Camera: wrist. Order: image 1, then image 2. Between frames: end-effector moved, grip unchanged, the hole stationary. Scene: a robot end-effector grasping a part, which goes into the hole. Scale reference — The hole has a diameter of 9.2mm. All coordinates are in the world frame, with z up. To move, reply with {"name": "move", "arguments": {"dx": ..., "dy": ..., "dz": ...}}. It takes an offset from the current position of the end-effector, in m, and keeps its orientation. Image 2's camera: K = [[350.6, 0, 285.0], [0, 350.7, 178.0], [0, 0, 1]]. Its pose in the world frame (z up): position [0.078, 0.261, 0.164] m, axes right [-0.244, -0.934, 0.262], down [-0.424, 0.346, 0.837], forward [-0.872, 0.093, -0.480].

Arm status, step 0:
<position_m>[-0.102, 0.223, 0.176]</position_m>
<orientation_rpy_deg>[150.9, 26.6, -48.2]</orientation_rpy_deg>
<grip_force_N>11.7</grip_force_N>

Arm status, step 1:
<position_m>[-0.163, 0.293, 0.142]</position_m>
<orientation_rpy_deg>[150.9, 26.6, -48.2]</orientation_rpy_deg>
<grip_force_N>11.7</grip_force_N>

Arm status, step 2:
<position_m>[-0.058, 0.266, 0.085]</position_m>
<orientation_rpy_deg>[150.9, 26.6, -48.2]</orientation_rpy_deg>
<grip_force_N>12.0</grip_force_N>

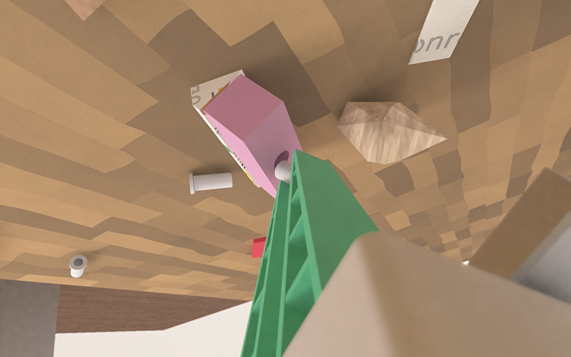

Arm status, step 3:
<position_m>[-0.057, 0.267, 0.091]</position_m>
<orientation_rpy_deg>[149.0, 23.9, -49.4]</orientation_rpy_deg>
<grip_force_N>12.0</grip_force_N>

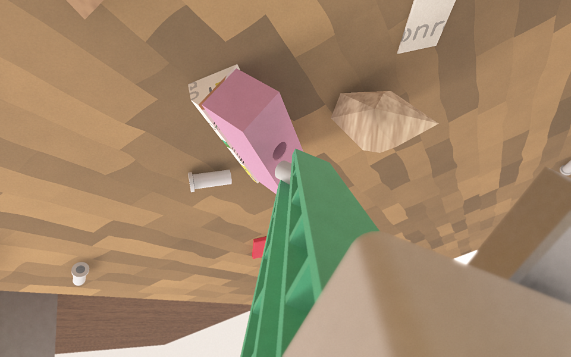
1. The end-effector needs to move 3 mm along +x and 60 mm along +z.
{"name": "move", "arguments": {"dx": 0.003, "dy": 0.000, "dz": 0.060}}

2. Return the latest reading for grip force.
12.0 N

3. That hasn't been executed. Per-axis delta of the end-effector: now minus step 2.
[0.001, 0.001, 0.006]
